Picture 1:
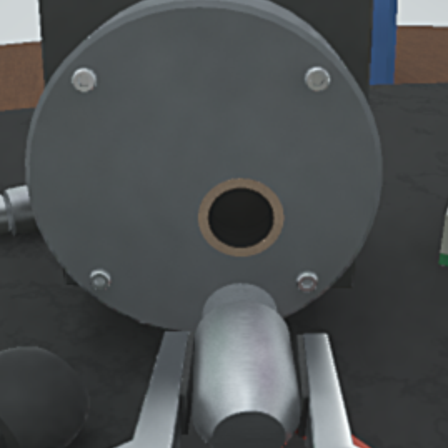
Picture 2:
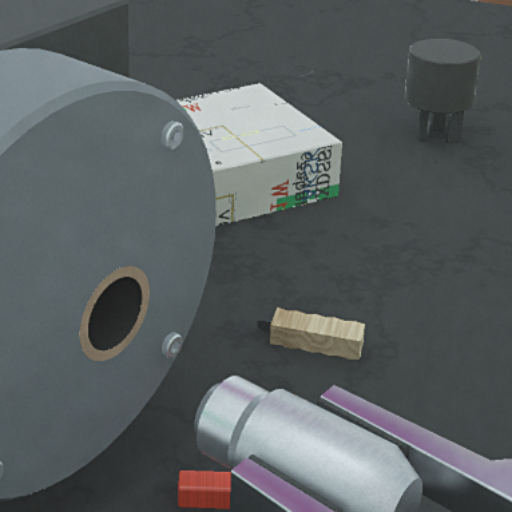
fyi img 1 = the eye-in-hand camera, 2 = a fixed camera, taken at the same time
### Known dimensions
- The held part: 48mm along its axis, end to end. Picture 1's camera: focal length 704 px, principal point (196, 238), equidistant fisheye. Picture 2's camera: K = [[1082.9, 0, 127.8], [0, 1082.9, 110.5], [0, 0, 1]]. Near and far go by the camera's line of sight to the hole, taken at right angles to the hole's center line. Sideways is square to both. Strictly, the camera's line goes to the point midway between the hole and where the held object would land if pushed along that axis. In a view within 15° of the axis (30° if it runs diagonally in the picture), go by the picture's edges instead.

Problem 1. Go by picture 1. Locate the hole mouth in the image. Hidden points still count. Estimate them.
(241, 218)

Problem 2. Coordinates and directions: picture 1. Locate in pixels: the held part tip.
(239, 310)

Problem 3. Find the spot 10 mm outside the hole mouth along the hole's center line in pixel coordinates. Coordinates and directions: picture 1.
(241, 233)

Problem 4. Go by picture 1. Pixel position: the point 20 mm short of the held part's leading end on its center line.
(242, 356)

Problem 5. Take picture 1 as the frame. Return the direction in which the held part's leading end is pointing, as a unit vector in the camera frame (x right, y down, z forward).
[0.01, -0.44, 0.90]

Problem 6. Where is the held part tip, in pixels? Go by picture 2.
(211, 409)

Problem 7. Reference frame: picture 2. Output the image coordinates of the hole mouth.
(115, 313)

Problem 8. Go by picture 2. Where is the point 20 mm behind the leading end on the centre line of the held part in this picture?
(286, 449)

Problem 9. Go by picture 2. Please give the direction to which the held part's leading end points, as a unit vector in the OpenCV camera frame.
[-0.76, -0.26, 0.59]

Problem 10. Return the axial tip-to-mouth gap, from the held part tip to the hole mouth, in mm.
30.0

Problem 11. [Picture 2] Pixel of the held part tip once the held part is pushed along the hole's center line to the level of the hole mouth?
(115, 354)

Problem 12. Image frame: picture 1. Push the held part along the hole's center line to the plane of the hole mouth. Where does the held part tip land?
(239, 255)

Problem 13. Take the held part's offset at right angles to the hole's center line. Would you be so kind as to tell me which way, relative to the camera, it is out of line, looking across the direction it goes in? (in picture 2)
Away from the camera

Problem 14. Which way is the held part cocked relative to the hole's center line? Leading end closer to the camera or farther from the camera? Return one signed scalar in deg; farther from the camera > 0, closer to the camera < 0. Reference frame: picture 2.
-2

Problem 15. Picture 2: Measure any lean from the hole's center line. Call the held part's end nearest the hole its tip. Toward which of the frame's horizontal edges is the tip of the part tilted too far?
Toward the bottom edge

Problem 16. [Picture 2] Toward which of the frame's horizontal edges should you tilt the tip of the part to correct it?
Toward the top edge

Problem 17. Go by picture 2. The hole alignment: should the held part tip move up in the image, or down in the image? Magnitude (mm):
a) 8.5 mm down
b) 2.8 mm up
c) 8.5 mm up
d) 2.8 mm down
c

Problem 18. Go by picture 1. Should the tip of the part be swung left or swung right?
It should be swung right.
